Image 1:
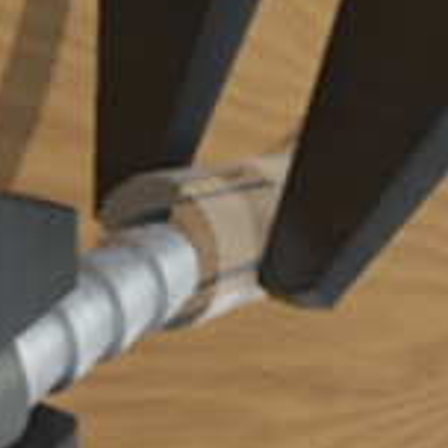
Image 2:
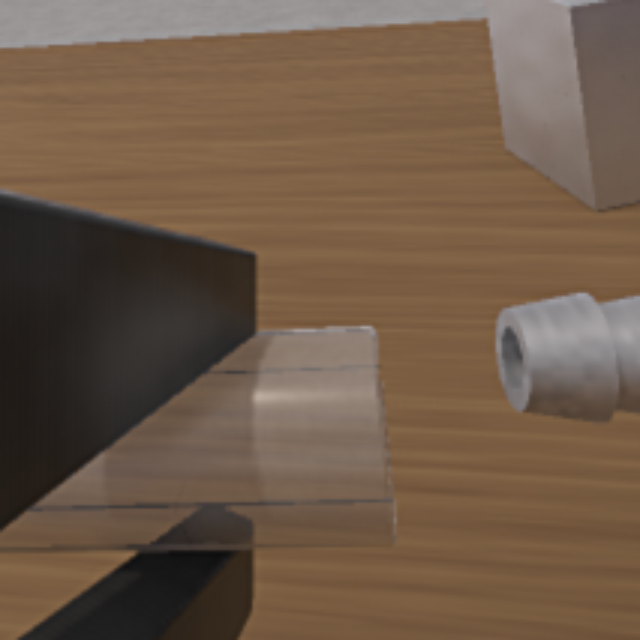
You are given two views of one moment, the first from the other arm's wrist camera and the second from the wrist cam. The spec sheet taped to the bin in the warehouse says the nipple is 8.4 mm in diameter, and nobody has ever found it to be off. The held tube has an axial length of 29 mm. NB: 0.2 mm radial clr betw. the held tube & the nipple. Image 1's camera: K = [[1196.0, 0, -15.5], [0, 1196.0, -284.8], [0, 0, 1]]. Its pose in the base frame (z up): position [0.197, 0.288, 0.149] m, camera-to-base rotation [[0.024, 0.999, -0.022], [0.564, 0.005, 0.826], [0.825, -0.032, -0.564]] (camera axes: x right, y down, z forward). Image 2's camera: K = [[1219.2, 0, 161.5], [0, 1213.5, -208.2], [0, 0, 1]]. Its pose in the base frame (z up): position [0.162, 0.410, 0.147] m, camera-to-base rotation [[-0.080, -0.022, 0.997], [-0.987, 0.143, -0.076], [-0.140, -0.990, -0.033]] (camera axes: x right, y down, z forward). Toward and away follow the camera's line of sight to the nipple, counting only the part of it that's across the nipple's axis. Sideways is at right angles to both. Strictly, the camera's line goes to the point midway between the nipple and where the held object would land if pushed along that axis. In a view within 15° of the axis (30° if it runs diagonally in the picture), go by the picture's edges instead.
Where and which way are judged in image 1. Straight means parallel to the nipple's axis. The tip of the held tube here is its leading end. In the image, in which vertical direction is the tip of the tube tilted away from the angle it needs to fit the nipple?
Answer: Up

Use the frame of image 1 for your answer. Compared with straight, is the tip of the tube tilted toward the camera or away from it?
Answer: The tip is tilted 13° toward the camera.

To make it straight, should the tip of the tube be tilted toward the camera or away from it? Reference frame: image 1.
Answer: The tip should be tilted 13° away from the camera.

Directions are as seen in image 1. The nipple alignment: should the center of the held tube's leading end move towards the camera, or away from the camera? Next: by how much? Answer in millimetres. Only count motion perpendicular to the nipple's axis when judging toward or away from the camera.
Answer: 7.7 mm towards

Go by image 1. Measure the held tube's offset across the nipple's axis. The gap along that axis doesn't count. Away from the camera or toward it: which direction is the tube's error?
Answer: Away from the camera.
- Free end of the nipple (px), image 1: (166, 261)
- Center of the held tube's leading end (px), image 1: (155, 251)
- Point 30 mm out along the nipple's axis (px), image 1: (327, 168)
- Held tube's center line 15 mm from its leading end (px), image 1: (220, 234)
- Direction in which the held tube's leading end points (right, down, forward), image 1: [-0.58, -0.22, -0.79]
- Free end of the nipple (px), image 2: (512, 359)
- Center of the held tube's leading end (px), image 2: (386, 432)
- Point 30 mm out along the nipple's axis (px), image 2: (80, 371)
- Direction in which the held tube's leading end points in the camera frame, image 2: [0.98, -0.11, -0.15]
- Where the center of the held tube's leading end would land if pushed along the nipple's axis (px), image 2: (492, 428)
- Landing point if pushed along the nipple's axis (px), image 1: (106, 279)
